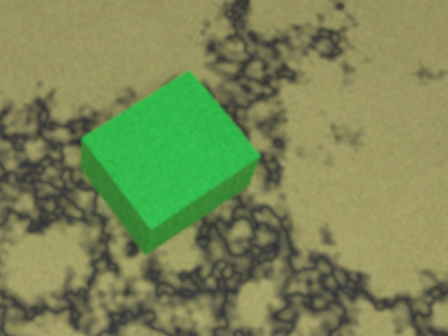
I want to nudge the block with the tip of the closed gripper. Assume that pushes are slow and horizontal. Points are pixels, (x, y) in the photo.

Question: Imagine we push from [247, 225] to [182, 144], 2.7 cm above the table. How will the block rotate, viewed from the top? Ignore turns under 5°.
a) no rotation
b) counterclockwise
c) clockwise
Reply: b
